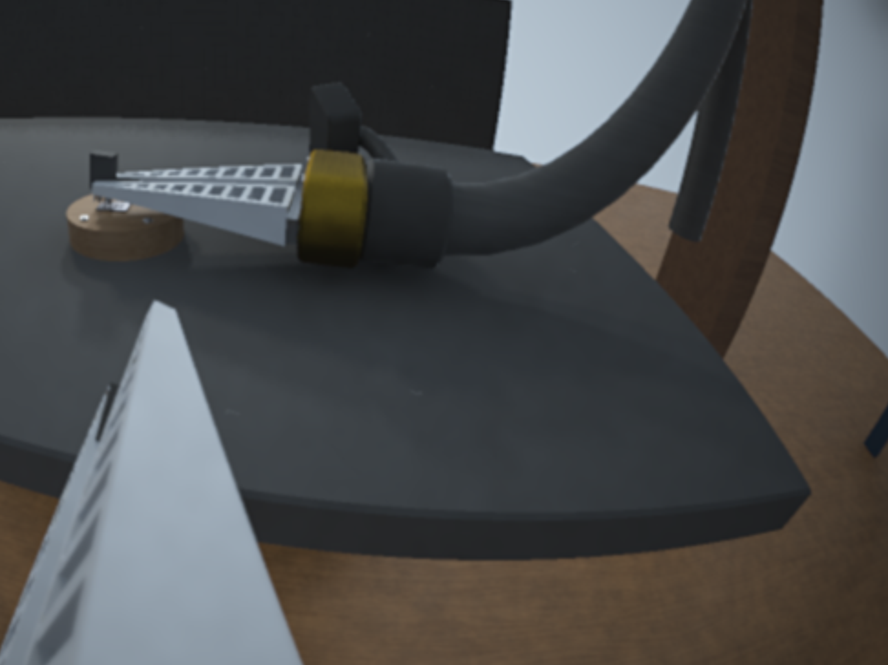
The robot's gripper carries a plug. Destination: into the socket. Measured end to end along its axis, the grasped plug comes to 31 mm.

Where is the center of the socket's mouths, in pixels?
(113, 205)
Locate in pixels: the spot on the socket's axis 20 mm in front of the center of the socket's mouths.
(111, 175)
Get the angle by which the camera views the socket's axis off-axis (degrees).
69
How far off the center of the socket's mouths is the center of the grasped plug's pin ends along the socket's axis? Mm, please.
2.6 mm
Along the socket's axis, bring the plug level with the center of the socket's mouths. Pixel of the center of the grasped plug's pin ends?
(103, 205)
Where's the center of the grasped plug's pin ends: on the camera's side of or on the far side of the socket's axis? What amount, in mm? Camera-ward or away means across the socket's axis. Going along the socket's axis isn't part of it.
Can't tell exactly from this view: somewhere between 5.0 mm to the camera's side and 9.0 mm to the far side. A closer look or another angle would help.
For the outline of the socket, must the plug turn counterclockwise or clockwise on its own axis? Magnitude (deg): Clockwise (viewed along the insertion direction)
Can't tell exactly from this view: somewhere between 10 degrees clockwise and 35 degrees counterclockwise. A closer look or another angle would help.
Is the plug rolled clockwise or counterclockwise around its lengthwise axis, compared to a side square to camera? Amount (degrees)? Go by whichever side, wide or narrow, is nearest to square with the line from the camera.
Can't tell exactly from this view: probably between 52 degrees clockwise and 7 degrees clockwise. I'd look again from closer, or from another side.
